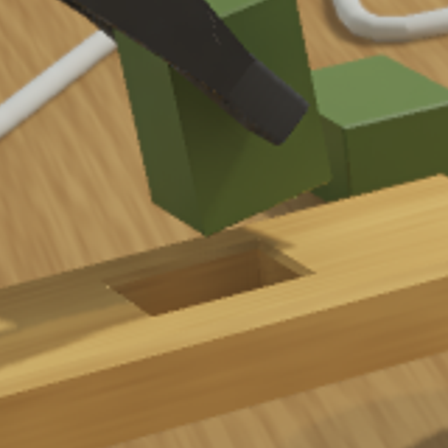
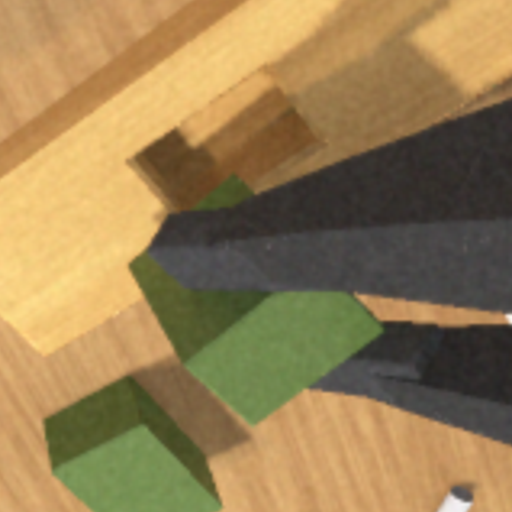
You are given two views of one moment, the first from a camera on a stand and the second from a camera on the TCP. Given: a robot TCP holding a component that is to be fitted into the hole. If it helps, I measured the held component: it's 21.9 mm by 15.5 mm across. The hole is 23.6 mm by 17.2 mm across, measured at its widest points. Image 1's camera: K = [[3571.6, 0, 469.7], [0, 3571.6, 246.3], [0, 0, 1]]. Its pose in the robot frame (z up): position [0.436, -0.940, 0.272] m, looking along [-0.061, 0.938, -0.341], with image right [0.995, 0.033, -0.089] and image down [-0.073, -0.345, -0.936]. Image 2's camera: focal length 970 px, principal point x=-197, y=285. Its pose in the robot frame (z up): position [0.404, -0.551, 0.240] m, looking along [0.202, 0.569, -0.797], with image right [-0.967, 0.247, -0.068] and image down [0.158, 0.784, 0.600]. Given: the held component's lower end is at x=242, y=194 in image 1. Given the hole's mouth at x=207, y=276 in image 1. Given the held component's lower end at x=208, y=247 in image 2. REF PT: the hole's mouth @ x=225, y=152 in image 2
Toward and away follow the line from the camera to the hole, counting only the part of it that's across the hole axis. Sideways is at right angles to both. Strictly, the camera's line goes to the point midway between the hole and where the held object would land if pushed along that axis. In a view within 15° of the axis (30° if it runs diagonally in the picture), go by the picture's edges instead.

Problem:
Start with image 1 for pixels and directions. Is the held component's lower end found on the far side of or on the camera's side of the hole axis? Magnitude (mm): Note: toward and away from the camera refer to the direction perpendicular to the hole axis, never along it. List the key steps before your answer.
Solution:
Image 1: leading end at x=242, y=194, hole at x=207, y=276
Image 2: leading end at x=208, y=247, hole at x=225, y=152
Let g be the gap along the axis, d the offset away from image 1's camera, and s the offset to the right in image 1
s ≈ 6.5 mm
In image 1 it looks 11.4 mm out along the axis: 0.94 g + 0.34 d = 11.4
In image 2 it looks 12.5 mm out along the axis: 0.56 g + 0.8 d - 0.21 s = 12.5
Solving: g = 7.8 mm, d = 11.8 mm
Final answer: Far side, 11.8 mm

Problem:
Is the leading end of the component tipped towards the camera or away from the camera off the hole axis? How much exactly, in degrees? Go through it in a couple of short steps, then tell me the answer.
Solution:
If it were straight, the component would be seen about 71° from end-on
It's seen about 63° from end-on
Its rear end leans 71 - 63 = 8° towards the camera, so its leading end points away from the camera
Final answer: Away, 8°

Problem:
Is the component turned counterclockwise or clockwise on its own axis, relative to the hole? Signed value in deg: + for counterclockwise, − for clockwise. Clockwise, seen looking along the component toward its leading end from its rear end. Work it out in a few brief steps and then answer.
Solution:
Across its leading end, its midline runs from x=181, y=221 to x=302, y=167
Matched to the hole, that would run from x=178, y=219 to x=305, y=169
So it's rolled about 5° counterclockwise
Final answer: +5

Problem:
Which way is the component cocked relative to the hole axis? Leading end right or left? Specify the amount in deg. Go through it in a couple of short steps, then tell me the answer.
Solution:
Leading end at x=242, y=194
10 mm back along its center line: x=229, y=133
If it were straight, that would be at x=234, y=129
The difference has a component of 5.7 px left
At about 6.9 px/mm, that's 5.7 / 6.9 = 0.8 mm
Its rear end leans asin(0.8 / 10) = 5° that way, so its leading end points right
Final answer: Right, 5°
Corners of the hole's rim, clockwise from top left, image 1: x=109, y=280, x=256, y=241, x=306, y=273, x=156, y=313
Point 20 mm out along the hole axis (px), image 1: x=191, y=145
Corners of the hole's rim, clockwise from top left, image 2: x=133, y=160, x=266, y=69, x=320, y=143, x=189, y=225
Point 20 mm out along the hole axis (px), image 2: x=263, y=219
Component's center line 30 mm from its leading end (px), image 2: x=279, y=341
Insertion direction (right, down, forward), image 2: [0.07, -0.60, 0.80]
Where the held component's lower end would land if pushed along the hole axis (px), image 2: x=196, y=221
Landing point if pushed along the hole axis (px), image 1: x=248, y=244

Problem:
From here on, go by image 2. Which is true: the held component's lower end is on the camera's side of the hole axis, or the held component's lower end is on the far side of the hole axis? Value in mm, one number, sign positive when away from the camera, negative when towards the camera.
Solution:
+10.2

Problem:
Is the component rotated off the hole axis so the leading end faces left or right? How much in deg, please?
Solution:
Left, 6°

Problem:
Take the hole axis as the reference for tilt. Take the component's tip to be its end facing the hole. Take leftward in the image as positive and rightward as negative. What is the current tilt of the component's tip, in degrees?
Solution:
6°
